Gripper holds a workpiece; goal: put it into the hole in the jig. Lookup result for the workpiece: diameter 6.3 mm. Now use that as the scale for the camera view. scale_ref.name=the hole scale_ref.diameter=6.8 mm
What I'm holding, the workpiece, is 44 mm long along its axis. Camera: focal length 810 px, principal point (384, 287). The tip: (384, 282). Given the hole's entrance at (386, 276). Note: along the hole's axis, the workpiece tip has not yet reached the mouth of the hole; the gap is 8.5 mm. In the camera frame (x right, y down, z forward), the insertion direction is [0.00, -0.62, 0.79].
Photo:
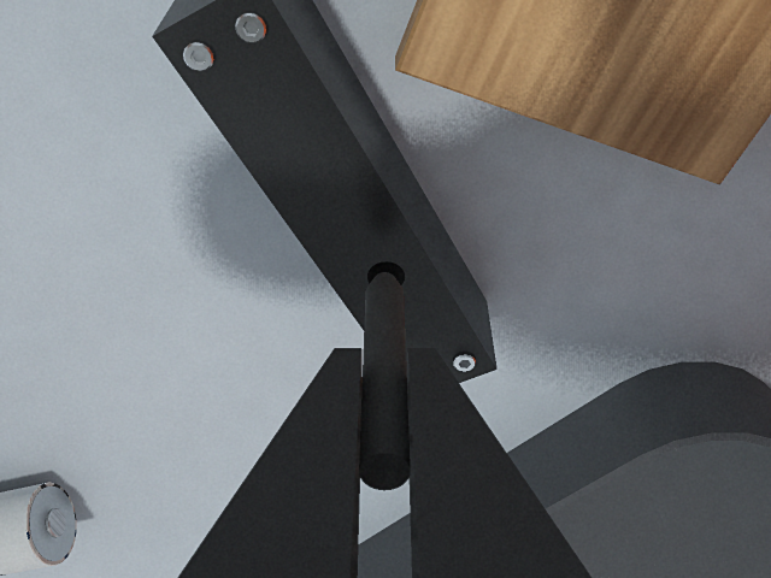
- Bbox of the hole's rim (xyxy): [367, 261, 405, 291]
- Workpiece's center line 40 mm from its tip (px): (384, 448)
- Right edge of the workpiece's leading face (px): (396, 282)
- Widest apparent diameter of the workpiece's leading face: 23 px
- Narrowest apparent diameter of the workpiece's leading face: 19 px
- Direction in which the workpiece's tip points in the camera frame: [0.00, -0.53, 0.85]
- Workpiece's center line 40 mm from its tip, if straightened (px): (383, 470)
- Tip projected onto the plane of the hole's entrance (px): (384, 252)
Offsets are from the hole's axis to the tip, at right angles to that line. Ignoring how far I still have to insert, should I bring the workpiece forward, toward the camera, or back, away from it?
I should bring it back.
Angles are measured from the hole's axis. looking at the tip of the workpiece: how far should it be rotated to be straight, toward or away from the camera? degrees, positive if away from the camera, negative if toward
-6°
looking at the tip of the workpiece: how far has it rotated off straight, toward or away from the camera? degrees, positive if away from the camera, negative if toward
+6°
